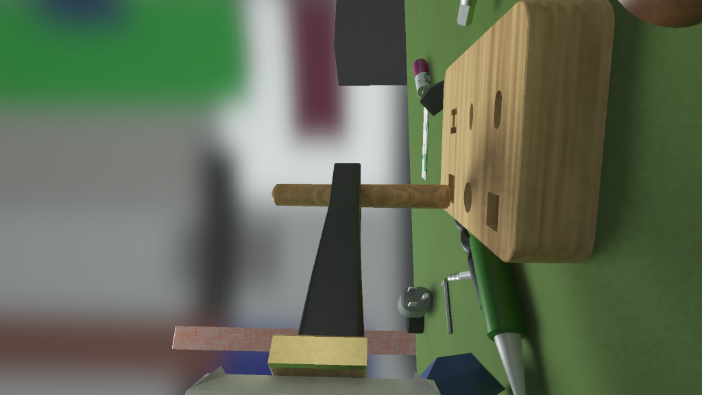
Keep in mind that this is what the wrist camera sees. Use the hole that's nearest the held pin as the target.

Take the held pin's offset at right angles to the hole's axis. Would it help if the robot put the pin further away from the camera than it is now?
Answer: No

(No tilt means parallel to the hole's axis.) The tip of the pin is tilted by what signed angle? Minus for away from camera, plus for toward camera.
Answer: +10°

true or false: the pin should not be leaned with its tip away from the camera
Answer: false
